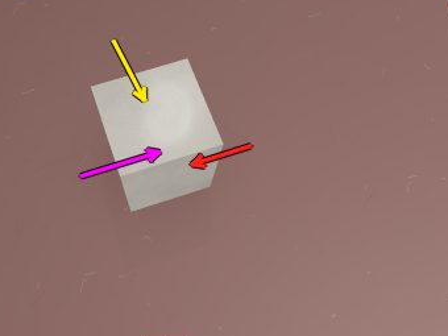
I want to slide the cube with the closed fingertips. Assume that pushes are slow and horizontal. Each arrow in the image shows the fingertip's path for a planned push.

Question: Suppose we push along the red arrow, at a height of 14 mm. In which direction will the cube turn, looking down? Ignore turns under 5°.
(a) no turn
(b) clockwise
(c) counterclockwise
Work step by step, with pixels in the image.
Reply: The push goes from (250, 146) to (192, 164).
In the image, it goes mostly left.
The center of mass is at (156, 141). Projected to the push's height, it's at (157, 153).
The push's line passes below the center of mass.
Pushing left, below the center of mass, turns it clockwise.
Answer: b
